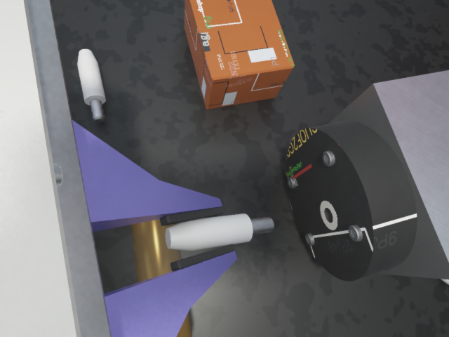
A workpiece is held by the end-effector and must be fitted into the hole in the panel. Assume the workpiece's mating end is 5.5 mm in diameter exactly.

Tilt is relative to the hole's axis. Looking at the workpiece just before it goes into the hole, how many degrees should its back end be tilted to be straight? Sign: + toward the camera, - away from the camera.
-16.6°
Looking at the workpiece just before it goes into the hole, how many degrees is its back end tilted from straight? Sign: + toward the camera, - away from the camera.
+16.6°
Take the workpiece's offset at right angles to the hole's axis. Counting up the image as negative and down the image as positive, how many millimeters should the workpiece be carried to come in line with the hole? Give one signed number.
+2.3 mm
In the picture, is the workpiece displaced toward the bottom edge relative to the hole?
No
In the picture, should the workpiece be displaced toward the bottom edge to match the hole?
Yes
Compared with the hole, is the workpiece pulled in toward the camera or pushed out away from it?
Pulled in
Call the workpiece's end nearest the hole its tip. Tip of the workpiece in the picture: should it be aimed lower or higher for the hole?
higher
